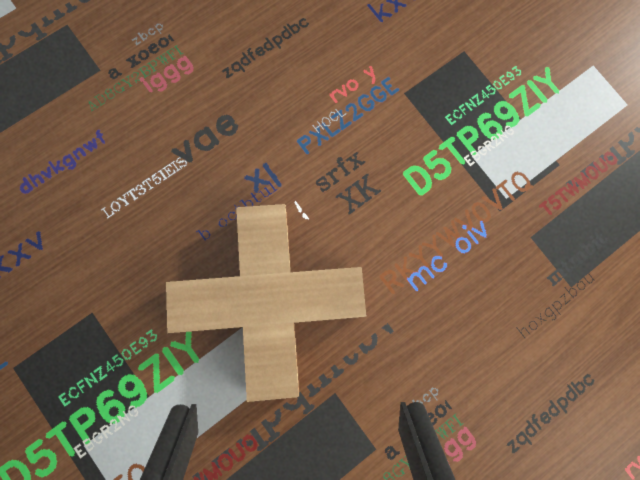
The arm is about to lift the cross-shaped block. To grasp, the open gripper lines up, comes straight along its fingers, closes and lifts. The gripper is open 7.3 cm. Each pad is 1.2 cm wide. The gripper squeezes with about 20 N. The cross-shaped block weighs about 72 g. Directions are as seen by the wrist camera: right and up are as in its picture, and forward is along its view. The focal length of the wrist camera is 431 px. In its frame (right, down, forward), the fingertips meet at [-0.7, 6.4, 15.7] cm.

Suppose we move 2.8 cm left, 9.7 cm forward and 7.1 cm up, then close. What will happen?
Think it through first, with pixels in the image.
Open fingertips: [196, 227] and [321, 228]
Their height above the table: 1.4 cm
Way in: clear.
The fingers overlap it by 1.2 cm from their tips.
Width at the pads: 2.9 cm
Once gripped, the pads press on it about 5° from head-on.
Weight: about 72 g
Center of mass: [268, 299]
The pads can hold that.
Answer: It's held firmly, and lifts cleanly.

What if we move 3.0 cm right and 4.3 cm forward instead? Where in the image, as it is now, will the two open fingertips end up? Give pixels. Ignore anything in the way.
[288, 379] and [445, 378]

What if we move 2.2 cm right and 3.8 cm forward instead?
[271, 383] and [432, 382]

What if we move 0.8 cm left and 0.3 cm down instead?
[175, 427] and [376, 424]

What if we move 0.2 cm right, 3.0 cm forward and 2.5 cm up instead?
[222, 331] and [390, 330]

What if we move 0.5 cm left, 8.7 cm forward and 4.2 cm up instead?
[233, 278] and [362, 279]

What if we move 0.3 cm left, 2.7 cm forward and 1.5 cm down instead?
[210, 426] and [381, 424]

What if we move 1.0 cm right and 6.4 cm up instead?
[224, 239] and [425, 240]

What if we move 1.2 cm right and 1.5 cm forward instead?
[237, 402] and [421, 400]
